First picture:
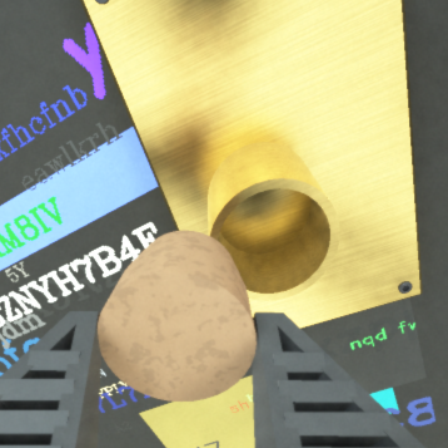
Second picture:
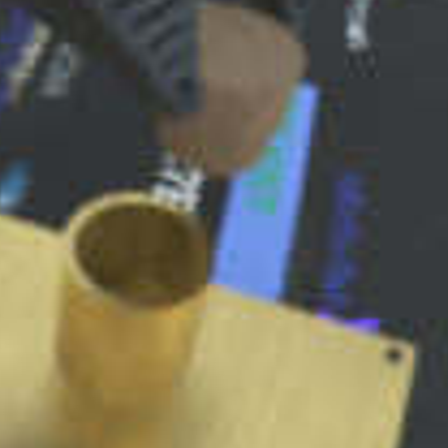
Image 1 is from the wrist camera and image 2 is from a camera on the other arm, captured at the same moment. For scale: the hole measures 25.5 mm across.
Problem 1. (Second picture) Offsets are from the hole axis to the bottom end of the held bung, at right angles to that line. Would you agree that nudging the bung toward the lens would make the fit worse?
No

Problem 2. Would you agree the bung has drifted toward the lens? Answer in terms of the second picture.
No

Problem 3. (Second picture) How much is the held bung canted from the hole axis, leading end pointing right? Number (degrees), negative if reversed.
-2

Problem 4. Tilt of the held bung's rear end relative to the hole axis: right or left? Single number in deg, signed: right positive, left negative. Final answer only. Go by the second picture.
2

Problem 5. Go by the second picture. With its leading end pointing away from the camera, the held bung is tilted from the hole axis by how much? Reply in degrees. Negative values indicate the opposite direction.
-2

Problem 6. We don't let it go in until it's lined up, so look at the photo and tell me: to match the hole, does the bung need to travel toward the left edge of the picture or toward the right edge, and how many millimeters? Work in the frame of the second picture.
Toward the left edge, 9.7 mm

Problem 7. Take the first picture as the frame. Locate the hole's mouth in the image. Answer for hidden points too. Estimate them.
[273, 245]

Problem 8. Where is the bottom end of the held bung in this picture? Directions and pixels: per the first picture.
[186, 278]

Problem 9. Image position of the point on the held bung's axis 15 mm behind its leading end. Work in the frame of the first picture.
[179, 319]

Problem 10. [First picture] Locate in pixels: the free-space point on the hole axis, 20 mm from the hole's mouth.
[286, 289]

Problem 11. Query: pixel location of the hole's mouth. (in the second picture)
[139, 249]

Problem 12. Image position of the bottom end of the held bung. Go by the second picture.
[211, 140]

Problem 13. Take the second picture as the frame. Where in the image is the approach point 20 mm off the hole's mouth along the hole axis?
[151, 175]

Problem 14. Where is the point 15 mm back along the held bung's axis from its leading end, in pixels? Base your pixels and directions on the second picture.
[226, 79]

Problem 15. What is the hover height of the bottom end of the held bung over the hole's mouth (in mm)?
15.5 mm

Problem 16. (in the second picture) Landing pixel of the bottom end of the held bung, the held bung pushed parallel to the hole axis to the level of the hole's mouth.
[200, 197]

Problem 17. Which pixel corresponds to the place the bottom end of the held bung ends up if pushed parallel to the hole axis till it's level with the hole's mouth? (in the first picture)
[188, 246]

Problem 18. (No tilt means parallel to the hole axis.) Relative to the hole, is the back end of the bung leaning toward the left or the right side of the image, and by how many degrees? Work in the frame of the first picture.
Toward the left side, 3 degrees

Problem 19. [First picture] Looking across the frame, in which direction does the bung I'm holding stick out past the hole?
To the left.
